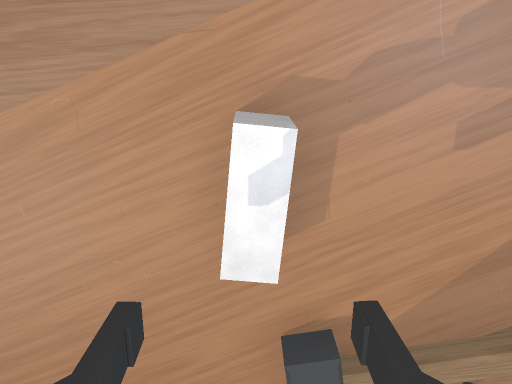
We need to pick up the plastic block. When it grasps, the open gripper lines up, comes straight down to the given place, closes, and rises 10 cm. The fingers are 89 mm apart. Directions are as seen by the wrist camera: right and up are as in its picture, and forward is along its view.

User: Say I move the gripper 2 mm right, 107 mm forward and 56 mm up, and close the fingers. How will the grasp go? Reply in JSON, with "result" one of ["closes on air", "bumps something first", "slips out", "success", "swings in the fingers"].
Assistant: {"result": "success"}
